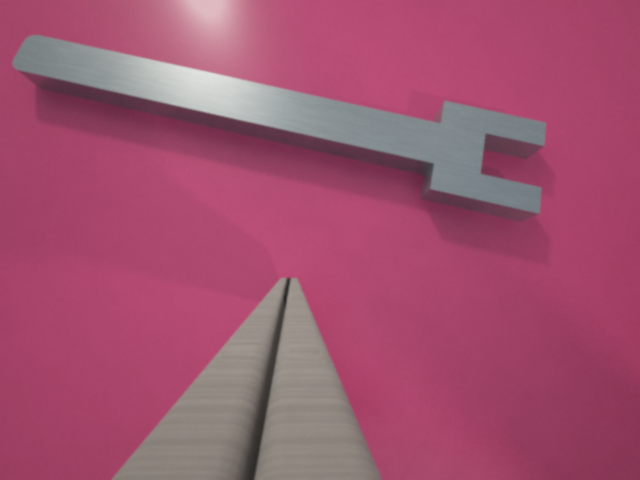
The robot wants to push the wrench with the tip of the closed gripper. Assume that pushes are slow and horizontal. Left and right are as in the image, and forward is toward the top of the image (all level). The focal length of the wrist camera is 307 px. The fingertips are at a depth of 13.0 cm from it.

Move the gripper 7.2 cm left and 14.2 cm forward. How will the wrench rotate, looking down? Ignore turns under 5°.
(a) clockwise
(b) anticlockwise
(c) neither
a
